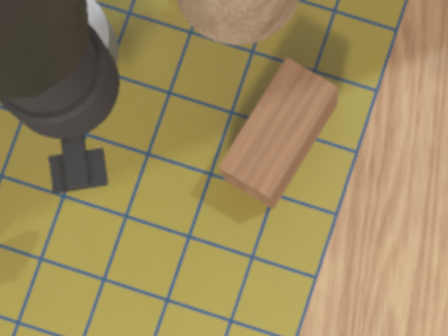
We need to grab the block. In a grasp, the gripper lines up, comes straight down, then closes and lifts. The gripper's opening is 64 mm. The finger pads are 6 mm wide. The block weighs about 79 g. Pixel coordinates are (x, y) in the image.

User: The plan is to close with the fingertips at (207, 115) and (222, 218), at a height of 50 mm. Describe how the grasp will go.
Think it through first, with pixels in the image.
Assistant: Way in: clear.
Between the pads: nothing. They close 5 mm short of it.
Answer: The fingers miss it, and close on air.
